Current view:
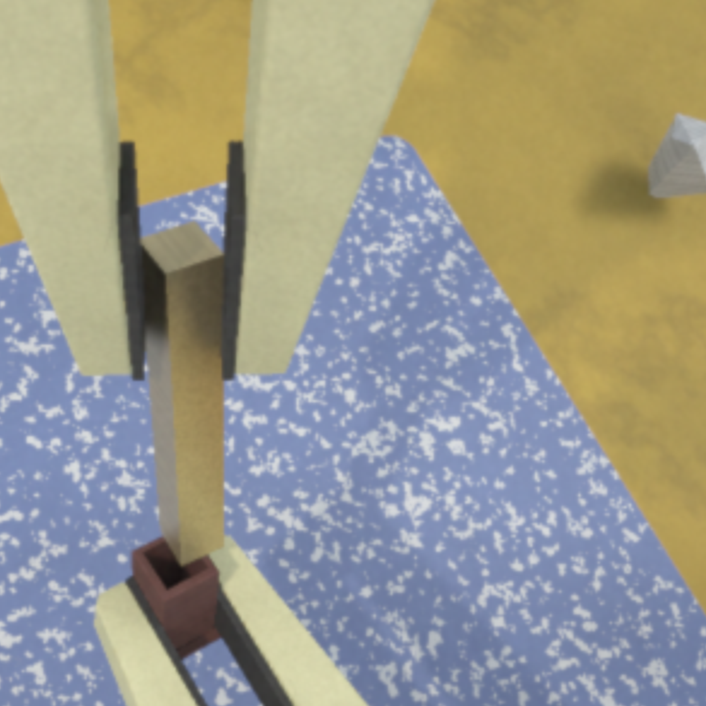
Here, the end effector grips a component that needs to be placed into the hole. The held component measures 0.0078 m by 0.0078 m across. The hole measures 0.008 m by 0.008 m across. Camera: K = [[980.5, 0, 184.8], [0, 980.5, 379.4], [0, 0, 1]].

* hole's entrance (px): (175, 560)
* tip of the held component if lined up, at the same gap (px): (176, 546)
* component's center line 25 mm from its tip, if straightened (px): (198, 449)
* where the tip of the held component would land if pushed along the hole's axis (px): (191, 552)

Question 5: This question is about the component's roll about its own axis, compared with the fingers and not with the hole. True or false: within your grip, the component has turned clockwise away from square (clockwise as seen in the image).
False

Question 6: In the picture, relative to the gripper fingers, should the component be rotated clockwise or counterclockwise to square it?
It should be rotated clockwise.

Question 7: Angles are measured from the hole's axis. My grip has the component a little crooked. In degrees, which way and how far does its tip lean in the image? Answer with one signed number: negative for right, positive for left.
-4°

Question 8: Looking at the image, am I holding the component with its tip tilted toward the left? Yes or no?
No

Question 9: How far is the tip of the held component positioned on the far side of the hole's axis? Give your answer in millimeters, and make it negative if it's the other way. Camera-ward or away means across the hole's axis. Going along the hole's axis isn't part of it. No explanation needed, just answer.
1.6

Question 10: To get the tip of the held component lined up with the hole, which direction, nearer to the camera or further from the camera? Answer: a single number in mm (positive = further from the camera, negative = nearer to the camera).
-1.6

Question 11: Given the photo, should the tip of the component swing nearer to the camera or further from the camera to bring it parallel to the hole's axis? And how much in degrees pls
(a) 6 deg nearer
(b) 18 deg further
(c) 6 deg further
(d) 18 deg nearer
c

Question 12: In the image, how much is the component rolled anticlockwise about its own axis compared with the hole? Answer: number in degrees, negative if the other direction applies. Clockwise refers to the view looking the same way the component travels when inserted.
-4

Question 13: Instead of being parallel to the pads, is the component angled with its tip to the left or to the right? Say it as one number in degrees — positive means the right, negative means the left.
1
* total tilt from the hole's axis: 7 deg
